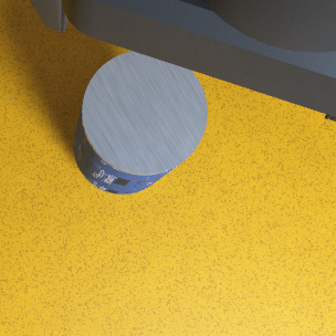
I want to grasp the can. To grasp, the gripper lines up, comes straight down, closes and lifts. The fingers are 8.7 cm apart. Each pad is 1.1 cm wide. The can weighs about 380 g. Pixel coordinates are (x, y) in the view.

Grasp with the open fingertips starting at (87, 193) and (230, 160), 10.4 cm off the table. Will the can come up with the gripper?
No
